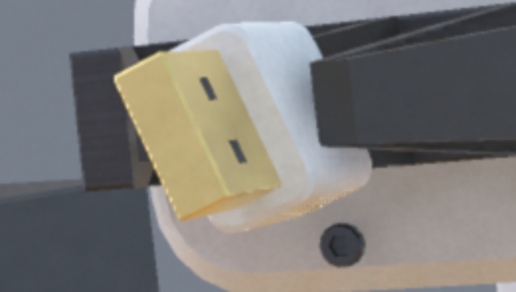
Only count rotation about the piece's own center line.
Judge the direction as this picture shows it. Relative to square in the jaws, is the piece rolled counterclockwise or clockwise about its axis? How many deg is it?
Counterclockwise, 20°

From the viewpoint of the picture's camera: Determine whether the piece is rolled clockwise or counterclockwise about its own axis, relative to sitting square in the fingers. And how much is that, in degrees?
Counterclockwise, 20°

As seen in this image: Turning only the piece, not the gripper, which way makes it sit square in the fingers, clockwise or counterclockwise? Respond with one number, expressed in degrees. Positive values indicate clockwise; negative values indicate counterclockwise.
+20

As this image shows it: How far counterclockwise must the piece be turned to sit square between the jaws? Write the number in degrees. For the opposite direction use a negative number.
-20
